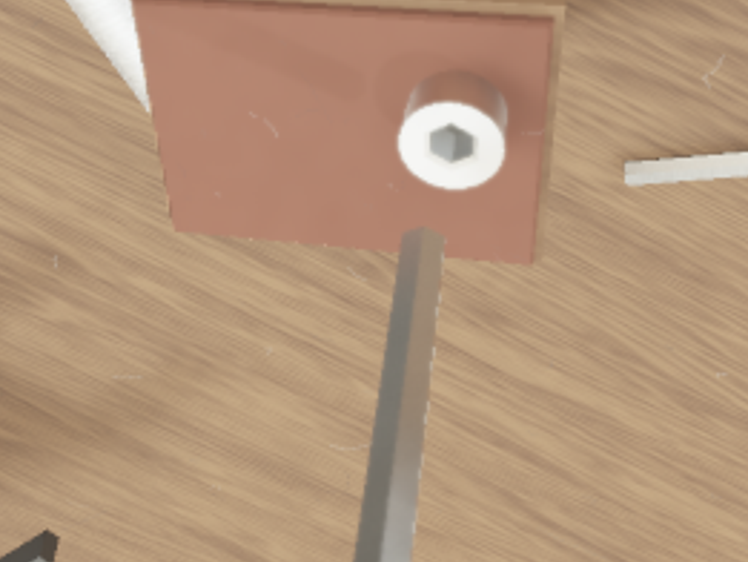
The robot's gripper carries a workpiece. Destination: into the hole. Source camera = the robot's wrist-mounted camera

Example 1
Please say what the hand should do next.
Swing the workpiece's tail end 2 degrees to the left and 5 degrees nearer to the camera, pivoting on its tip. Move the workpiece 1.7 mm to the right and 5.5 mm nearer to the camera. Then slide it straight in.
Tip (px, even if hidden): [423, 240]
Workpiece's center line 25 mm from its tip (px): [407, 372]
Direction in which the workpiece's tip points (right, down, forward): [0.14, -0.64, 0.75]
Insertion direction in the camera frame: [0.17, -0.56, 0.81]
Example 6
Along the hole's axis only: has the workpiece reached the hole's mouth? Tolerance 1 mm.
No
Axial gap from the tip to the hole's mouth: 18.3 mm
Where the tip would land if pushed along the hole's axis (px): [437, 170]
